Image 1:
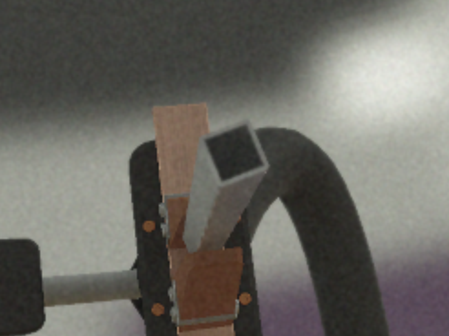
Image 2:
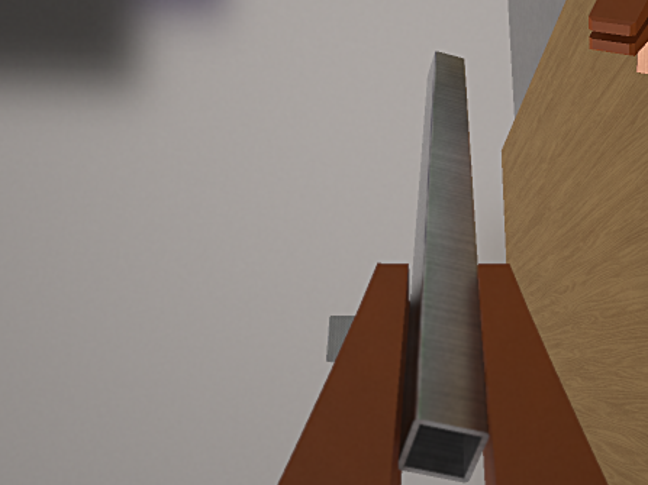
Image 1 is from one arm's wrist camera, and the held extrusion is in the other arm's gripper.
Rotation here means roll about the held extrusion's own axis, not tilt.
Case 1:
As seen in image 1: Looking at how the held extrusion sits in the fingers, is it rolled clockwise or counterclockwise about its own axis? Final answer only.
Counterclockwise
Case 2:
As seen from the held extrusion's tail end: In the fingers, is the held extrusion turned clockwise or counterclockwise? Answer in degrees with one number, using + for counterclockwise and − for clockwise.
-16
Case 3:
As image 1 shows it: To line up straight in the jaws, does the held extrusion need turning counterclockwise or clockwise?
Clockwise
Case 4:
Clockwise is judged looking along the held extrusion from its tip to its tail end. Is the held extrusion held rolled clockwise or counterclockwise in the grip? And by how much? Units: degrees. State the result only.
Counterclockwise, 16°
